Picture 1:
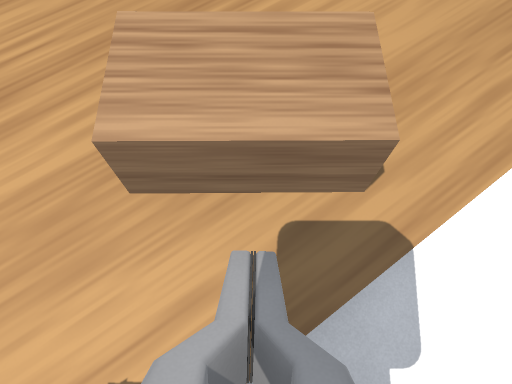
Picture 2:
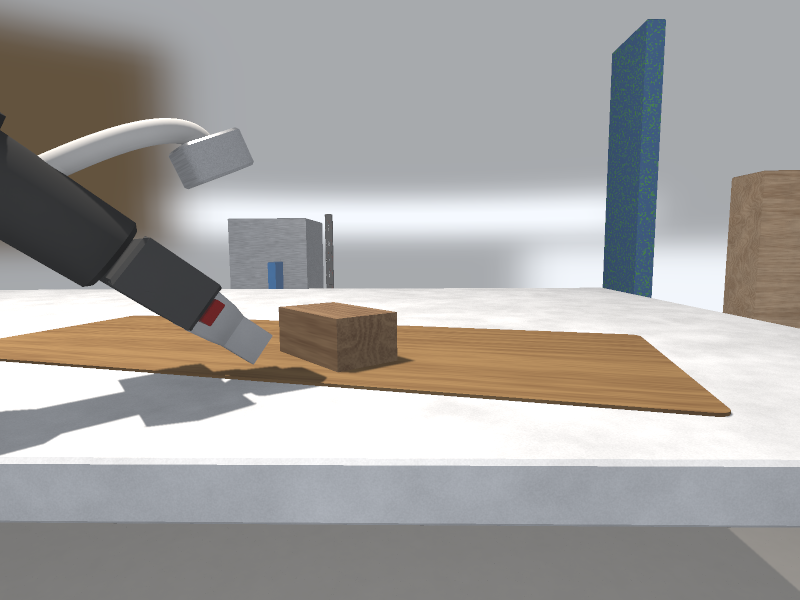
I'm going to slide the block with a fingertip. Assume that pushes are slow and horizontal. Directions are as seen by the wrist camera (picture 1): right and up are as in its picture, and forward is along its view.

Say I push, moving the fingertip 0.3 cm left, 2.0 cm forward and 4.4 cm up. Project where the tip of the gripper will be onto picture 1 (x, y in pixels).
[243, 141]

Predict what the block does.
It slides along with almost no turn.

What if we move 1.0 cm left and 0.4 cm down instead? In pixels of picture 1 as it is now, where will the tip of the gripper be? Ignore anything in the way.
[218, 297]

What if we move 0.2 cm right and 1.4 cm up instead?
[260, 235]

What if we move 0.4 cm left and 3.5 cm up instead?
[240, 163]

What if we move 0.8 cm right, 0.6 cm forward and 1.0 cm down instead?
[279, 309]
